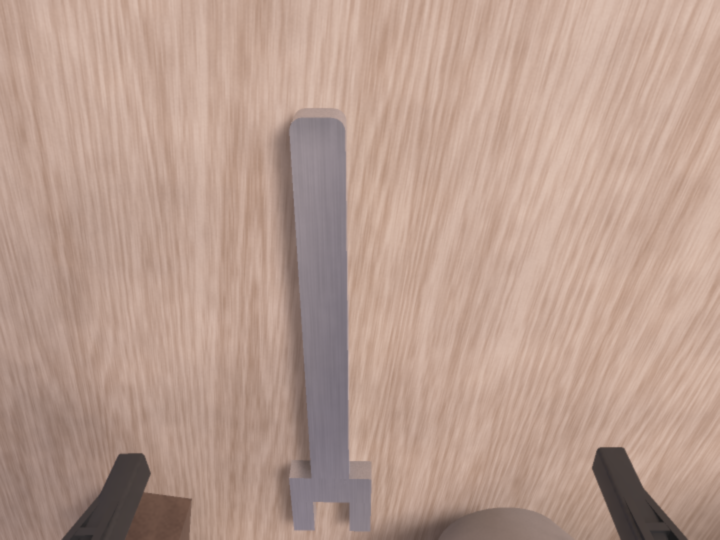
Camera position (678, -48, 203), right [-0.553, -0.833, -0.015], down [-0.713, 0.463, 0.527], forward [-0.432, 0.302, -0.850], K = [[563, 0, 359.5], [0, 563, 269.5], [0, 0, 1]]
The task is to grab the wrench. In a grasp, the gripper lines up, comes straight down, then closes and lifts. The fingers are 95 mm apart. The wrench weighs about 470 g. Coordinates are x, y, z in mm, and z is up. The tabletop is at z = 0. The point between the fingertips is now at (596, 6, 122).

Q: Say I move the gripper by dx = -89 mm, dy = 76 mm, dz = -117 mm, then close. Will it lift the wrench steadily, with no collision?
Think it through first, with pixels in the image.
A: Open fingertips: (245, 427) and (435, 424)
Their height above the table: 6 mm
Way in: clear.
The fingers overlap it by 6 mm from their tips.
Width at the pads: 19 mm
Once gripped, the pads press on it head-on.
Weight: about 470 g
Center of mass: (327, 383), 28 mm horizontally from the middle of where it's gripped
The pads can hold that.
Answer: Yes.
